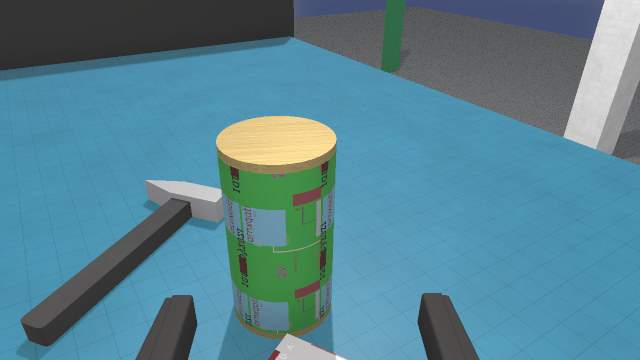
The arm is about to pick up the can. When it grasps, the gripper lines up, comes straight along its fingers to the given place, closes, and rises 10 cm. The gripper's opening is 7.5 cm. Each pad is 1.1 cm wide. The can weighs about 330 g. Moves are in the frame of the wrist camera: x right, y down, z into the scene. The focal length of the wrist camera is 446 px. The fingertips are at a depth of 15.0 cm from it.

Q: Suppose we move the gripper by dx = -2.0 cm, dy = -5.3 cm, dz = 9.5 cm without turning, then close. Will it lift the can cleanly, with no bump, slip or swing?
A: Yes
